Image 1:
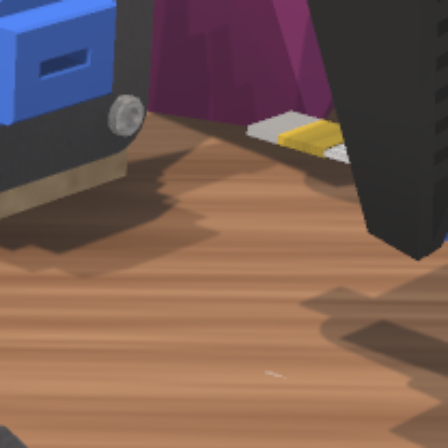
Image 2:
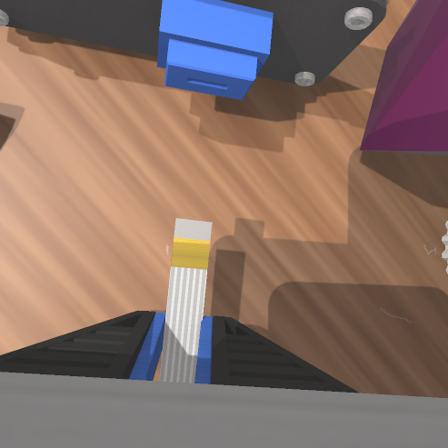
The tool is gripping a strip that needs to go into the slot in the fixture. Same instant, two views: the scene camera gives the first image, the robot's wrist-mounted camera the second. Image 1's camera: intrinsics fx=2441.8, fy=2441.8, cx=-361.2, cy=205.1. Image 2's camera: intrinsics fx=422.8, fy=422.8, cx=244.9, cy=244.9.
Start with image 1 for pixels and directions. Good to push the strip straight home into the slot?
Yes. It's lined up and straight, so push it straight in.

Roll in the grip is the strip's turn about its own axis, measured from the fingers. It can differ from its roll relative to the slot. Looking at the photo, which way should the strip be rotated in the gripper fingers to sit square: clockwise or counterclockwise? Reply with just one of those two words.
counterclockwise

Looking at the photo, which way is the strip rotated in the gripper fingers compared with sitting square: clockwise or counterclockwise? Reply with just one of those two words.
clockwise
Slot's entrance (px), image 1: [65, 63]
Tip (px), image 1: [269, 122]
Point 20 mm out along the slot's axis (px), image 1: [200, 102]
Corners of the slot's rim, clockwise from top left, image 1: [41, 63], [89, 49], [88, 63], [41, 78]
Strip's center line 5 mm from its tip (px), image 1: [307, 133]
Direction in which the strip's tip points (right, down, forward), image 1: [-0.63, -0.26, 0.74]
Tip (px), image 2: [193, 220]
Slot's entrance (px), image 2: [207, 83]
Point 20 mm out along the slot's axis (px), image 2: [198, 176]
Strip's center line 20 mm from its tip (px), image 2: [184, 316]
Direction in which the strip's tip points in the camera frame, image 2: [0.09, -0.99, 0.06]
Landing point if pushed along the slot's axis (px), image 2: [207, 83]
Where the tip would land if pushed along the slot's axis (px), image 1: [64, 63]

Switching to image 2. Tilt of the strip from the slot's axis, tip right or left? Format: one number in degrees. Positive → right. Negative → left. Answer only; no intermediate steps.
0
